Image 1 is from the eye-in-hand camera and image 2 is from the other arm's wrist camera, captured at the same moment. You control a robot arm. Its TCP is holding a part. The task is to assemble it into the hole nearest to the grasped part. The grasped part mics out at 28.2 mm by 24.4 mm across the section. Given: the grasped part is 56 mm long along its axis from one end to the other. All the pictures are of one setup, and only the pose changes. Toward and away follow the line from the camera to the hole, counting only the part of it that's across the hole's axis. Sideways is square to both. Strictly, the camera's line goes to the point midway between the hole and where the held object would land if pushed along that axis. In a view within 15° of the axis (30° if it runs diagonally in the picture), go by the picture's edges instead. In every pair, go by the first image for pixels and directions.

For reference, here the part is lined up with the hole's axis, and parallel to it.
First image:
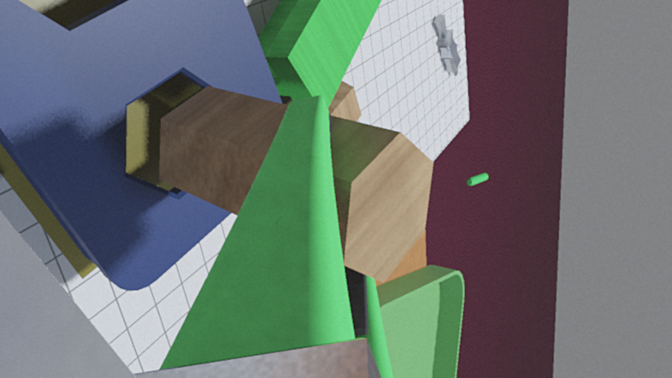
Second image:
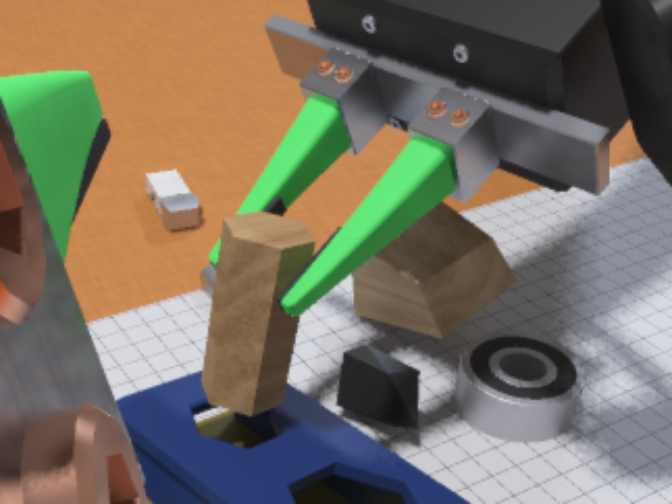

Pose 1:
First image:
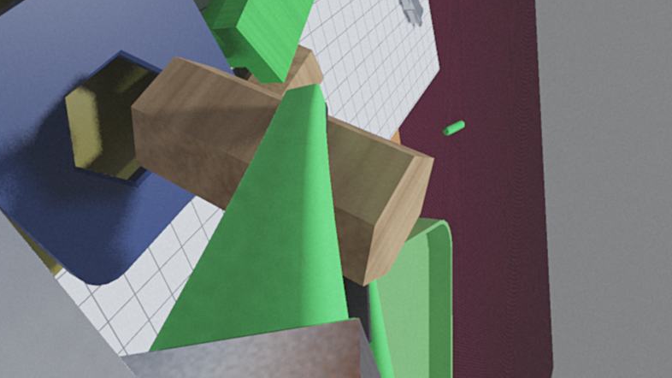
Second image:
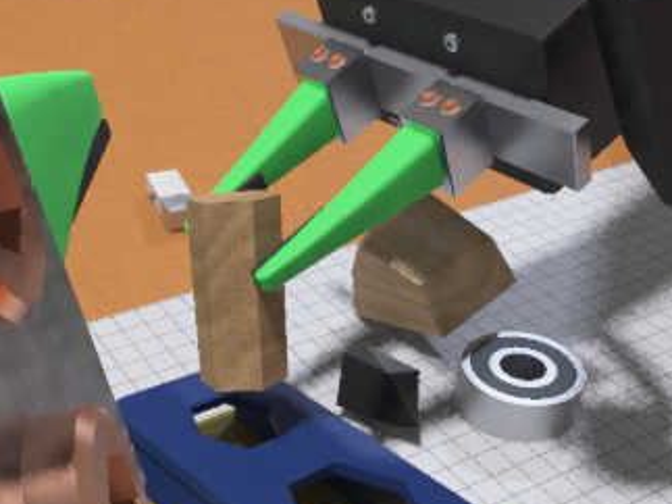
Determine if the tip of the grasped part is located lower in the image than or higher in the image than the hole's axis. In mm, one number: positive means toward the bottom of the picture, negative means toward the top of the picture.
-4
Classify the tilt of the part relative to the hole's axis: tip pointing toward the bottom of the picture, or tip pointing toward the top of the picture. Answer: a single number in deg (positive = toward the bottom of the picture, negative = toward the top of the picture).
-11
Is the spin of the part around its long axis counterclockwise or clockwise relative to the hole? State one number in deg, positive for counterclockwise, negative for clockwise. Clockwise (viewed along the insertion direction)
+10
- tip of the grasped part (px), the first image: (177, 113)
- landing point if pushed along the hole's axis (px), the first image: (131, 104)

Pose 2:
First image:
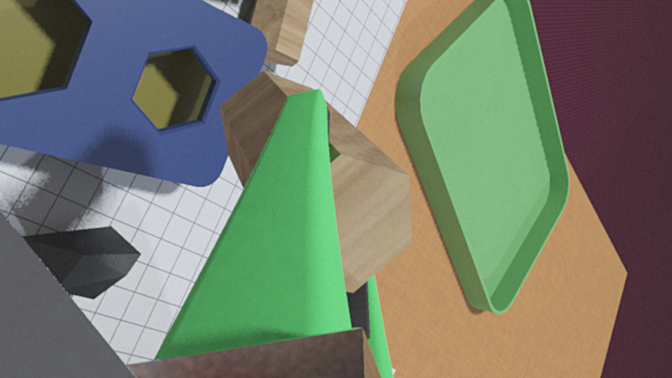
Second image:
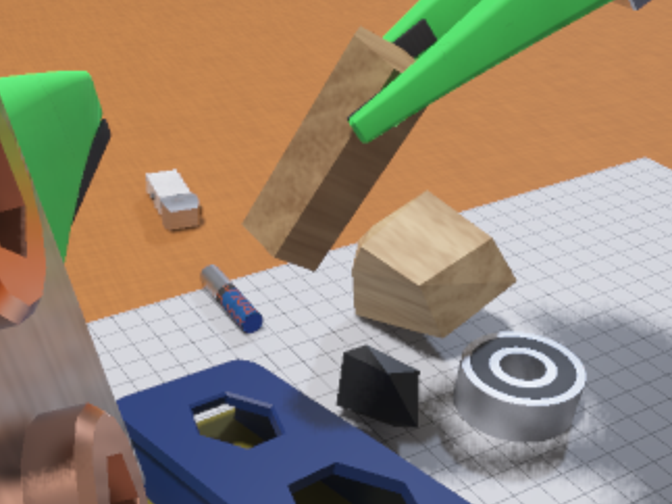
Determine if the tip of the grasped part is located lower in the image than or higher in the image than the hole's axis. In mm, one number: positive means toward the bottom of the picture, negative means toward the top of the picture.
-2
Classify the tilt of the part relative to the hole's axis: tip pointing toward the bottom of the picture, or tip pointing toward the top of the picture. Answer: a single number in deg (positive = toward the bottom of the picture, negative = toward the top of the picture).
-13
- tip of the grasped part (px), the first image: (270, 121)
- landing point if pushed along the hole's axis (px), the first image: (161, 78)

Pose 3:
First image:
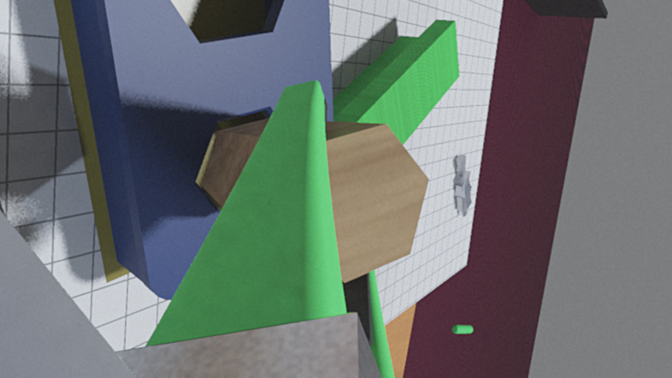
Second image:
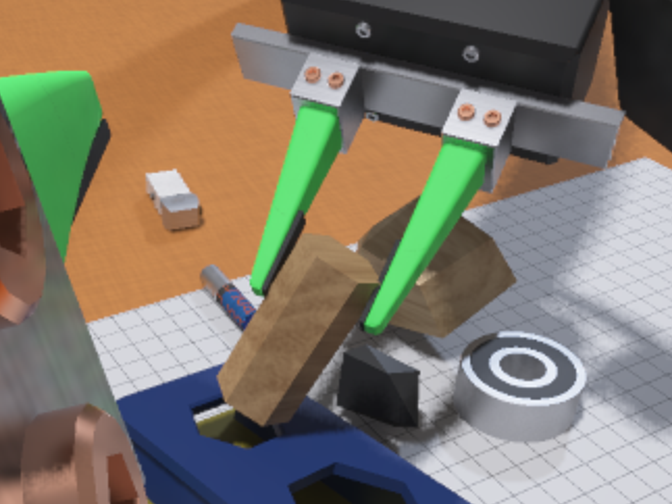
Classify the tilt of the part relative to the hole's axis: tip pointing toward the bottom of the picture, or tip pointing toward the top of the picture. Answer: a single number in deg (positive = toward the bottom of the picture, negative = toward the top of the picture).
+3
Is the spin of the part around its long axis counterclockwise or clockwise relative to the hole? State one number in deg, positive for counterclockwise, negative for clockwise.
+1
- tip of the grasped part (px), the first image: (253, 170)
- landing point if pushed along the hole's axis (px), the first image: (236, 163)

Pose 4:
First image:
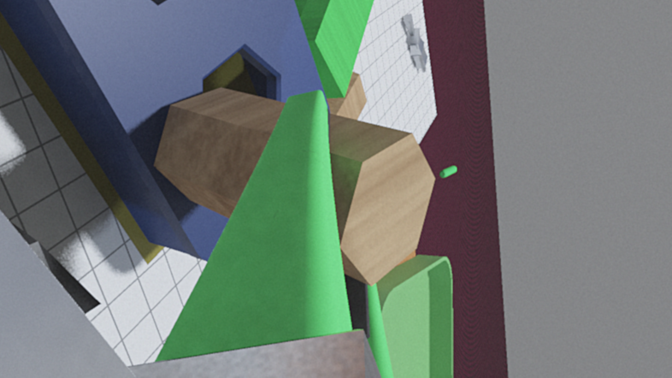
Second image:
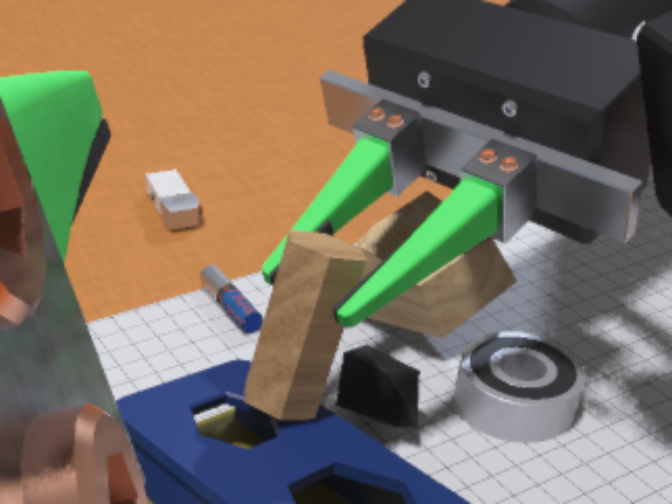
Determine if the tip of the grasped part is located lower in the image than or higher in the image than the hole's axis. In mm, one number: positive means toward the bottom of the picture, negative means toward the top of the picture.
+10
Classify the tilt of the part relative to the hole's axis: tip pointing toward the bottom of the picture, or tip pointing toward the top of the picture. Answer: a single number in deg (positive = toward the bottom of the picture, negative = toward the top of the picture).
-6
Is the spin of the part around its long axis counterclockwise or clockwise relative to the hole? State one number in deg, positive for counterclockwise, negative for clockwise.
-15
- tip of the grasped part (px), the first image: (205, 143)
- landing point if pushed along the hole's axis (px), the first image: (199, 142)
